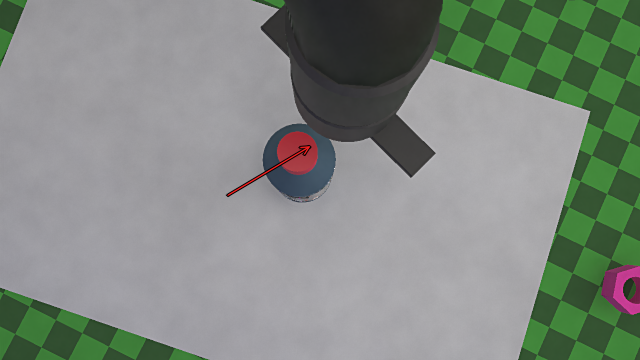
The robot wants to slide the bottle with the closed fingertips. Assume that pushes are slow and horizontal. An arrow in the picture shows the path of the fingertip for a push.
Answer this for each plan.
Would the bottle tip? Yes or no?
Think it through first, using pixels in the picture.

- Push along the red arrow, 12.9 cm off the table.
Center of mass: [300, 165]
Path: [227, 195] to [309, 146]
The push is 12.9 cm up, and the edge of the base is 2.8 cm past the center of mass.
Tipping takes table friction over about 0.2, and most tables have more.
Answer: Yes
